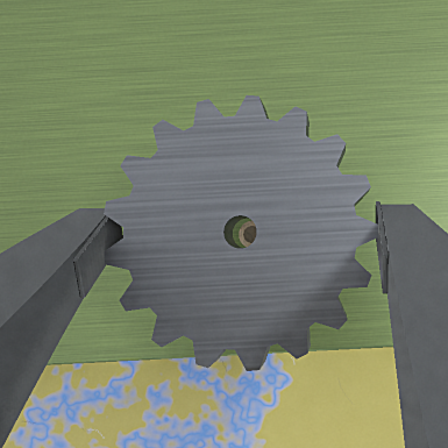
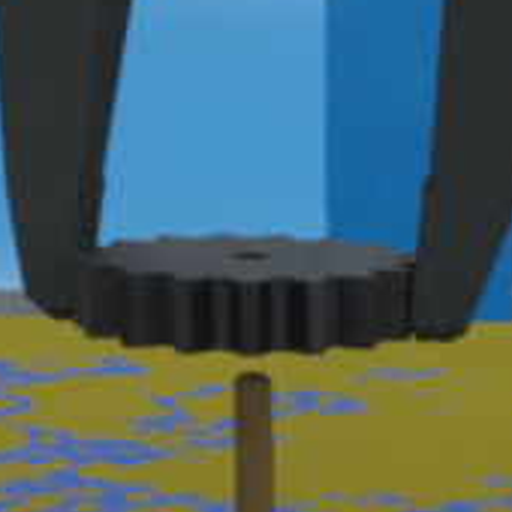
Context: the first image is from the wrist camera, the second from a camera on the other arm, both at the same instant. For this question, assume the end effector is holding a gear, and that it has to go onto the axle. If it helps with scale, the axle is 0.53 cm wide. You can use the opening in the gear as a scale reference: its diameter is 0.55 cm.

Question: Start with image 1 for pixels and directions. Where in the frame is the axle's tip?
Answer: [252, 234]

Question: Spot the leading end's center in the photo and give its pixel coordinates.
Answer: [247, 233]

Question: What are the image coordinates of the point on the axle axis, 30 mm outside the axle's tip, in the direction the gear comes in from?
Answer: [225, 228]

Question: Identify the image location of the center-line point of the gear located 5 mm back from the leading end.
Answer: [243, 232]

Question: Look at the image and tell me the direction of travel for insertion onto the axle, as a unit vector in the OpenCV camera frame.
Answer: [0.01, 0.05, 1.00]

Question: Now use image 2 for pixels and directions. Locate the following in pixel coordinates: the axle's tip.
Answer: [252, 373]

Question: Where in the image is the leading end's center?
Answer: [251, 325]

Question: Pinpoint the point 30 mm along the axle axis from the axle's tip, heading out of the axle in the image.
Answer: [249, 151]

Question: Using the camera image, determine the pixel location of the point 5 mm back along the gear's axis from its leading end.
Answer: [250, 289]

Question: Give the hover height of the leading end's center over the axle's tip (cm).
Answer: 0.7 cm

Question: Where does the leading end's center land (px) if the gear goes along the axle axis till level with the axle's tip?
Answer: [252, 373]

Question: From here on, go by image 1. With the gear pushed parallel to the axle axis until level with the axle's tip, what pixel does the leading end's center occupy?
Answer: [252, 234]

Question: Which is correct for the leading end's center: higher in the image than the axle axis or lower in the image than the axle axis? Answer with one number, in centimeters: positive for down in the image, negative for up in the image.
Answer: 0.0

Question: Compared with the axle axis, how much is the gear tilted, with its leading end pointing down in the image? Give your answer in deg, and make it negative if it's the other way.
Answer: 0
